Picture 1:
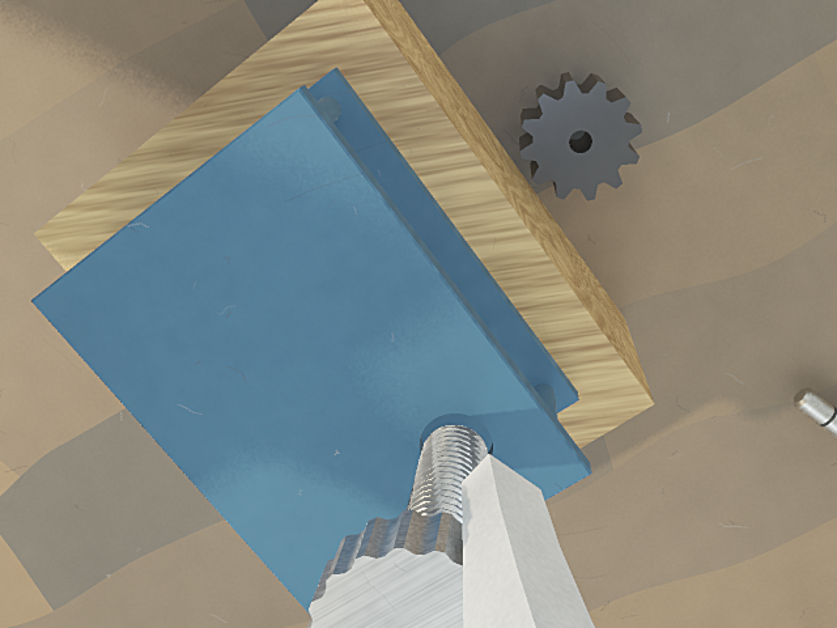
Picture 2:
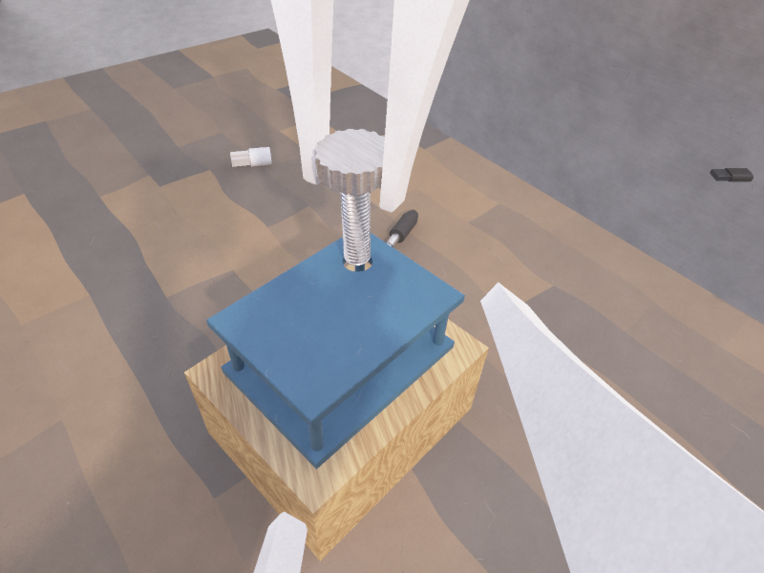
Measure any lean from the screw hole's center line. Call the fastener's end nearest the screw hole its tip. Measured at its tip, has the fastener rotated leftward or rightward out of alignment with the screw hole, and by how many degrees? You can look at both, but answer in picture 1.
Rightward, 2°
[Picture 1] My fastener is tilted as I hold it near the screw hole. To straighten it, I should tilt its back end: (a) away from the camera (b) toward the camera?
a
